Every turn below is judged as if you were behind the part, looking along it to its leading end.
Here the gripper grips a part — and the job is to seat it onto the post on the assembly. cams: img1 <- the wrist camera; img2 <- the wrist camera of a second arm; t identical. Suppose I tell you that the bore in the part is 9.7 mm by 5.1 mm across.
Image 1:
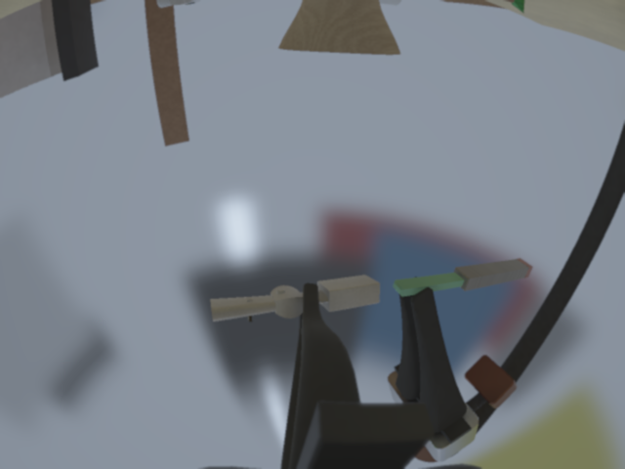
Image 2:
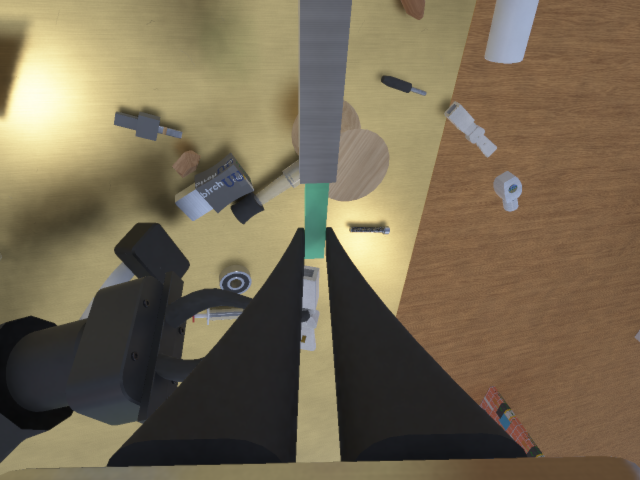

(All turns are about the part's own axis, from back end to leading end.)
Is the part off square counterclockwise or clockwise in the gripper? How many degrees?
counterclockwise, 17 deg
